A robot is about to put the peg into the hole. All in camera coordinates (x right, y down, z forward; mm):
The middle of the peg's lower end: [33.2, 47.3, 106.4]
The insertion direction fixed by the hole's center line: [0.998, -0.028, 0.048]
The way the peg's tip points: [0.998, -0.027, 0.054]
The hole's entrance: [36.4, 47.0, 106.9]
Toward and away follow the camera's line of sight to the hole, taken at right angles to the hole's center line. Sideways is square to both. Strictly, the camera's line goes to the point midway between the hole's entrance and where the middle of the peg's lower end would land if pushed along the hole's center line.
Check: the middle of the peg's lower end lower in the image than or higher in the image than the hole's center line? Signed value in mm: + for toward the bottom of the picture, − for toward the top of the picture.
+0.4
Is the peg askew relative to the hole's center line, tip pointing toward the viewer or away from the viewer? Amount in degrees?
away, 0.4 degrees
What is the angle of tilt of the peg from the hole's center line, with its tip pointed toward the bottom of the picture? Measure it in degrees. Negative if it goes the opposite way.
-0.1
